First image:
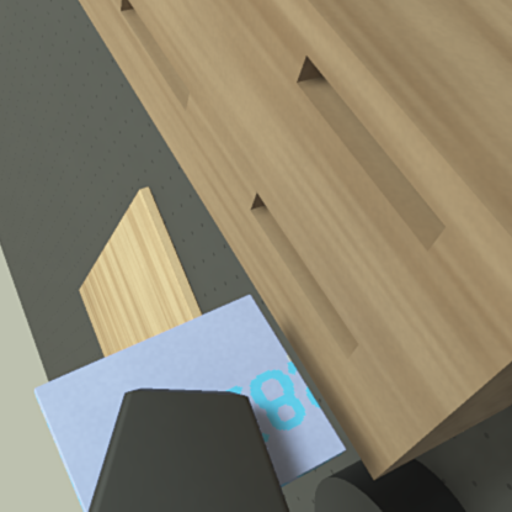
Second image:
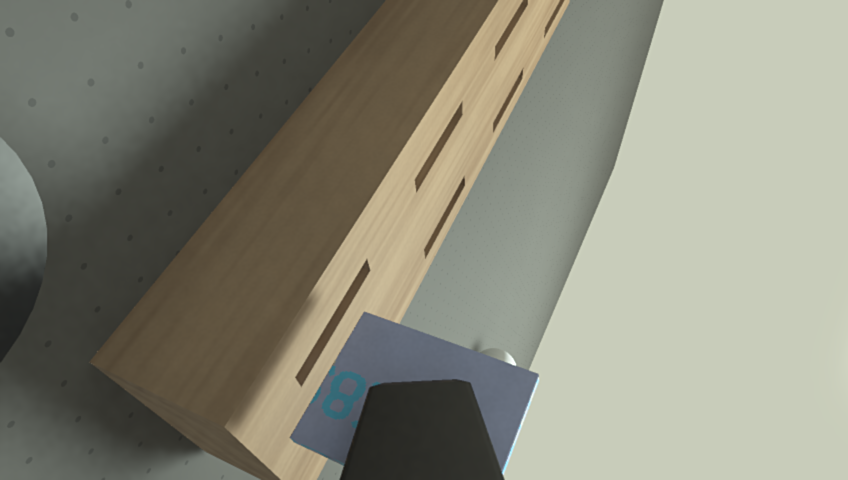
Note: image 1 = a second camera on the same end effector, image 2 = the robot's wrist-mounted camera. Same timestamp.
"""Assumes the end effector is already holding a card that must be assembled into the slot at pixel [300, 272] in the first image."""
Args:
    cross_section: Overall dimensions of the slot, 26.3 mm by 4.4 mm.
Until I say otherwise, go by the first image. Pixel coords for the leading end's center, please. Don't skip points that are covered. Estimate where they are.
(294, 370)
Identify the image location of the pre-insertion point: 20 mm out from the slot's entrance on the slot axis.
(172, 321)
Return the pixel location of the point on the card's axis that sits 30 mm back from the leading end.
(86, 471)
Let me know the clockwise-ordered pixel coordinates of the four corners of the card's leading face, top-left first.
(251, 294), (347, 448), (342, 453), (248, 301)
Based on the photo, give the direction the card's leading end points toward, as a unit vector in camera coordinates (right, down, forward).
[0.88, -0.34, 0.33]
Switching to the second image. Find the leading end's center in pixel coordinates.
(330, 372)
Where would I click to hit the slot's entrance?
(335, 319)
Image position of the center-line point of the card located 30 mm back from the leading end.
(499, 442)
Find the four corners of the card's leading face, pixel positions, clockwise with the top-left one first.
(363, 310), (366, 317), (292, 442), (288, 437)
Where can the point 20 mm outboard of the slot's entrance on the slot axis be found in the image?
(434, 358)
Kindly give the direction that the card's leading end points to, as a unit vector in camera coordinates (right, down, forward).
[-0.90, -0.26, 0.35]
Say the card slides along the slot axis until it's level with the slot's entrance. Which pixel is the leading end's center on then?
(298, 359)
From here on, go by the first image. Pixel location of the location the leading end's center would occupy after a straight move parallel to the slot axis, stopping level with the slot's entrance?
(332, 353)
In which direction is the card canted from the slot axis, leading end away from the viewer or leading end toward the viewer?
toward
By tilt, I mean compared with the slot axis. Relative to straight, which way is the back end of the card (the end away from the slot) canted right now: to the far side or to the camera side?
Far side
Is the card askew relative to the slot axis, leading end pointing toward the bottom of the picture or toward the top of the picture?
up
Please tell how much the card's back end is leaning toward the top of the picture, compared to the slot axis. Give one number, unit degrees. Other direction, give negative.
-2
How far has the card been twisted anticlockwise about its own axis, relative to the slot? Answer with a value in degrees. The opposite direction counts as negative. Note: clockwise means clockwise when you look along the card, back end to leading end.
0
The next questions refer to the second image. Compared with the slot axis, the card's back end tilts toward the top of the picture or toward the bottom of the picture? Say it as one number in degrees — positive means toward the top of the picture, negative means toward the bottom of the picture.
1
